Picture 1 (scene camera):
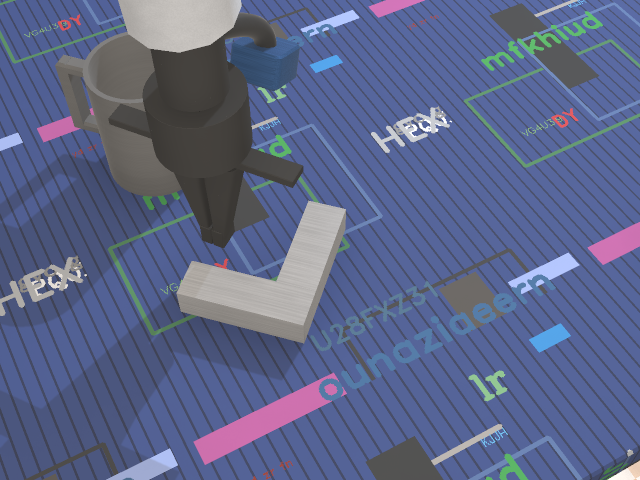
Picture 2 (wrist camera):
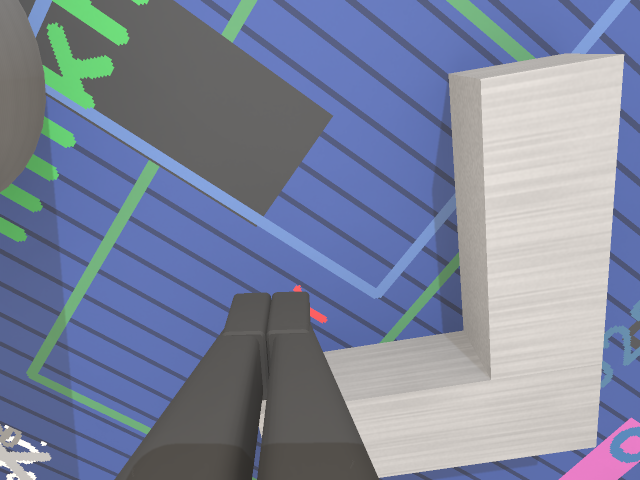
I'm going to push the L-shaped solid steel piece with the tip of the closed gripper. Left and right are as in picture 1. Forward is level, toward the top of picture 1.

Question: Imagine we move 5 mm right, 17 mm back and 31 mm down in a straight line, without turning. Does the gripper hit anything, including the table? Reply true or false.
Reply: true
